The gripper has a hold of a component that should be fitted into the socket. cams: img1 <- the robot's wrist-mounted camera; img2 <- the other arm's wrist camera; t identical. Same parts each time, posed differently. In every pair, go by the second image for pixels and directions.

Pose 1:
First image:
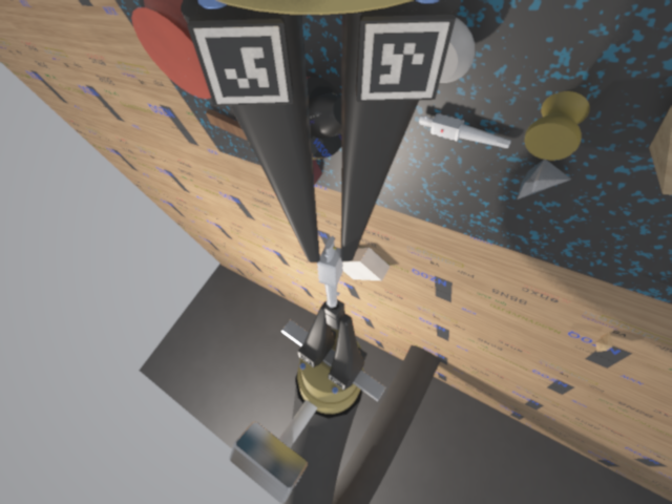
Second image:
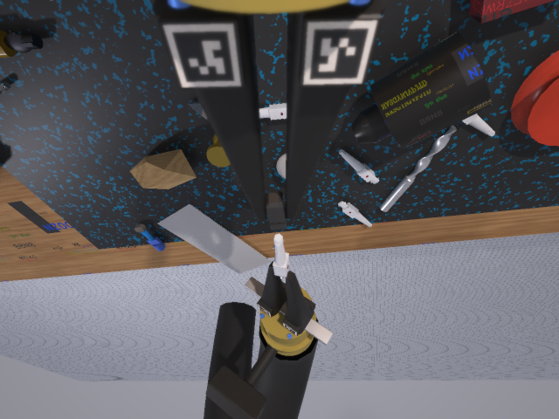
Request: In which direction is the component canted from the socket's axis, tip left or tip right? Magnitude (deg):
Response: Right, 2°
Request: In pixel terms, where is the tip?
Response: (278, 237)

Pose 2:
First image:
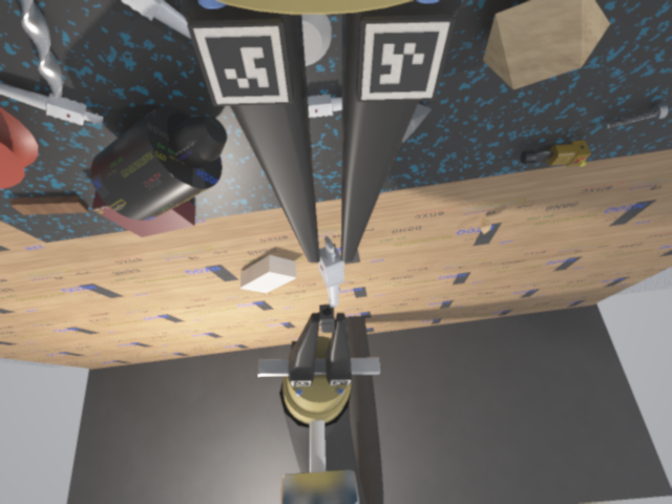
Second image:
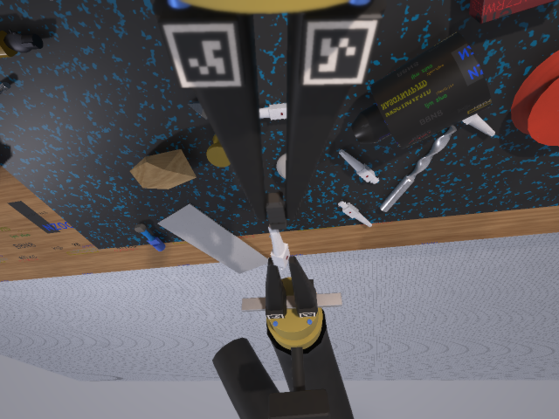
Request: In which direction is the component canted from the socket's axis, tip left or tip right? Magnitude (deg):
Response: Left, 1°
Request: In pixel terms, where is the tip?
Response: (272, 225)

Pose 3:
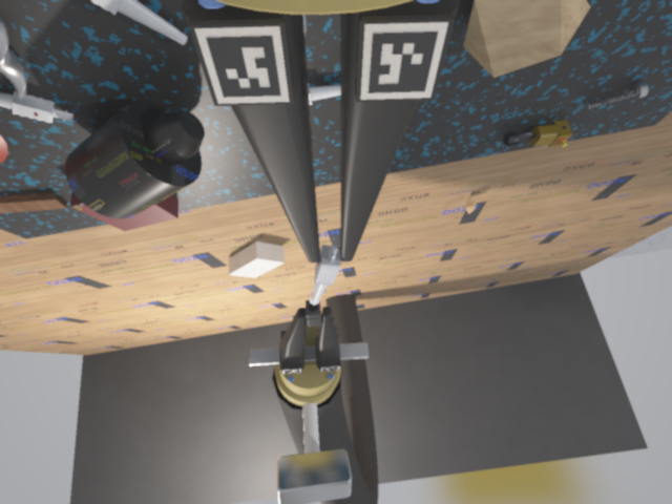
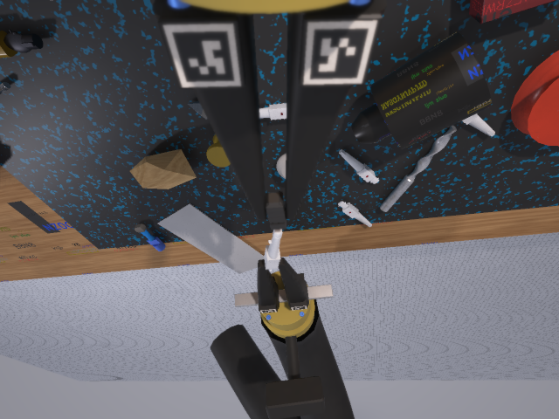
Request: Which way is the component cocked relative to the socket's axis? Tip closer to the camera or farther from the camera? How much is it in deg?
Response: Closer, 4°
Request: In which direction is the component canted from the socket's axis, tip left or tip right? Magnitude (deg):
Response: Right, 11°
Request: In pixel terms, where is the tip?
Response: (278, 230)

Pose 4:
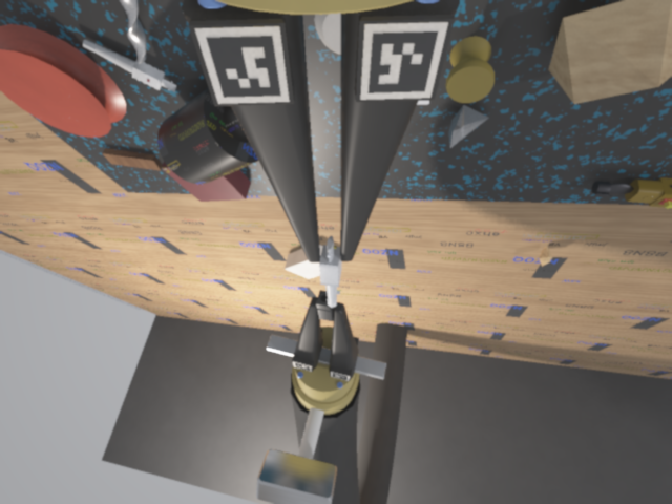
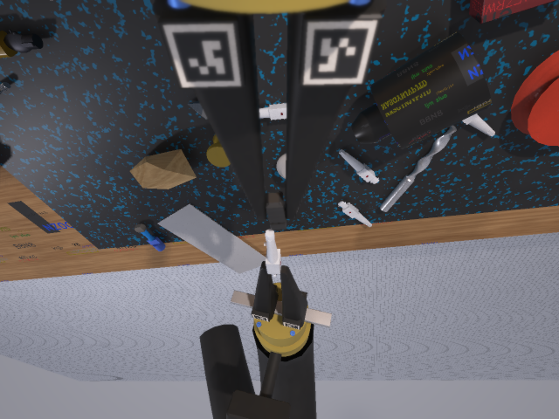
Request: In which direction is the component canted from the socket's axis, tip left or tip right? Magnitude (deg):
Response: Right, 3°
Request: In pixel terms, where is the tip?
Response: (269, 232)

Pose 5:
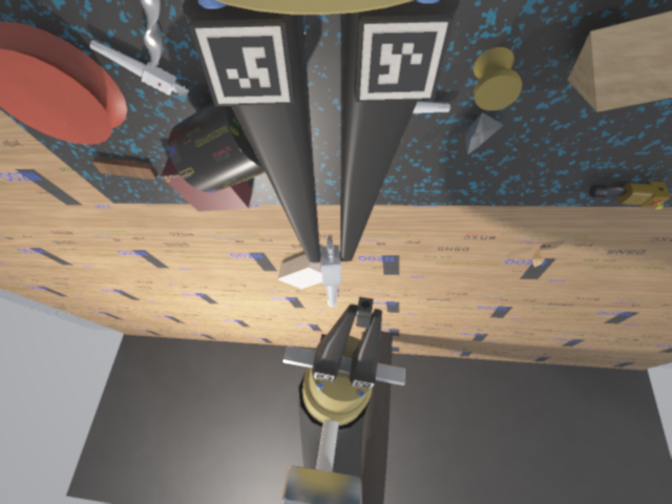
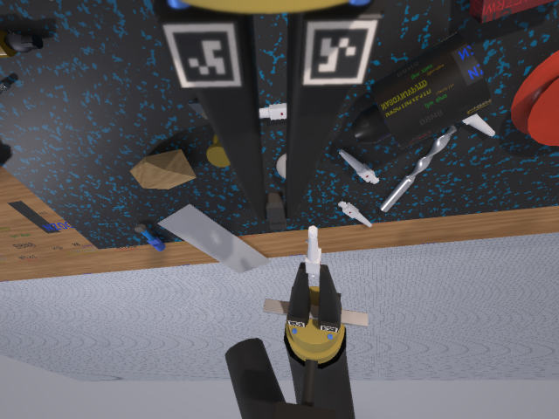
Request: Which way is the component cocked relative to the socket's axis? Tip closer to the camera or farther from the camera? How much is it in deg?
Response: Farther, 2°
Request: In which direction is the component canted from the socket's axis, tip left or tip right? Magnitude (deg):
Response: 0°
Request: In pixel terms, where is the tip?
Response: (312, 229)
